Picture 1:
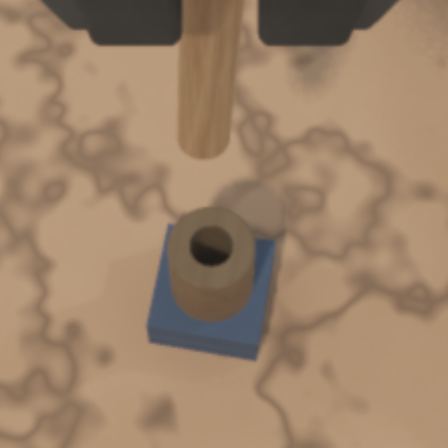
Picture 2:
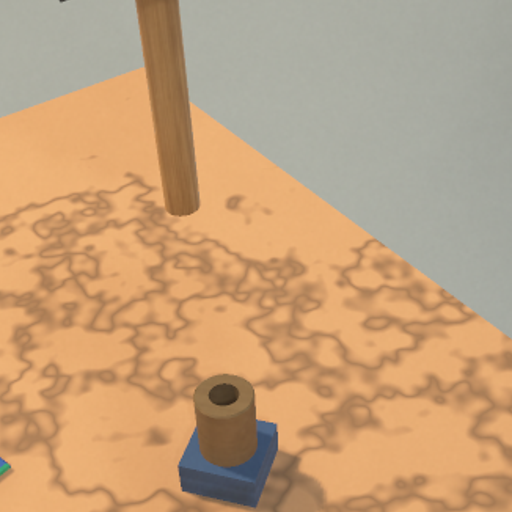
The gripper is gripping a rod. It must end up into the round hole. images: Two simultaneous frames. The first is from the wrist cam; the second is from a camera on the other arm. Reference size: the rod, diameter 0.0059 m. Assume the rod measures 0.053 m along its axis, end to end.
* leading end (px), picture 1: [203, 136]
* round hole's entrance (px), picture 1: [211, 246]
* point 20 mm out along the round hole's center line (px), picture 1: [210, 189]
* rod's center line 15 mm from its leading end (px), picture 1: [207, 70]
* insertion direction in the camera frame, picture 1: [0.00, 0.40, 0.92]
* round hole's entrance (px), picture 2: [223, 394]
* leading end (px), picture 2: [182, 205]
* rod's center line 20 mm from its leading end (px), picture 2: [168, 92]
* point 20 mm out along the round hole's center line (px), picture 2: [217, 320]
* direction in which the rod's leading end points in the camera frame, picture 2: [0.08, 0.63, 0.77]
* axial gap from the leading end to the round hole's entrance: 44.4 mm
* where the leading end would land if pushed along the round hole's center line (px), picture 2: [203, 391]
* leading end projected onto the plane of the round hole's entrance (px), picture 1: [207, 273]

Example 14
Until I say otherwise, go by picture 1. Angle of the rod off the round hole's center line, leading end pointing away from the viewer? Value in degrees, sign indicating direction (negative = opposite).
0.1

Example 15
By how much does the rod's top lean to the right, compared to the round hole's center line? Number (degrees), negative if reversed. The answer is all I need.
2.2

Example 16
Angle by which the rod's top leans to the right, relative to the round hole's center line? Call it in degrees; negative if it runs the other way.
2.2

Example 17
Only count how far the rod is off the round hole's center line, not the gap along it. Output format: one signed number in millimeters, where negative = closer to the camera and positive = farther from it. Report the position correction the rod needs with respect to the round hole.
4.2

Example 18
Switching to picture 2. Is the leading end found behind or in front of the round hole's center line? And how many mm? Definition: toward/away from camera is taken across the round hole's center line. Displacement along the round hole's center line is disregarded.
1.5 mm behind

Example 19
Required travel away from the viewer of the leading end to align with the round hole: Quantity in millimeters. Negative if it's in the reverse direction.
-1.5

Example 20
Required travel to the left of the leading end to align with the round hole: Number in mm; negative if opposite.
-4.0

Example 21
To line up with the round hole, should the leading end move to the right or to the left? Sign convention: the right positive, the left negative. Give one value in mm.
4.0
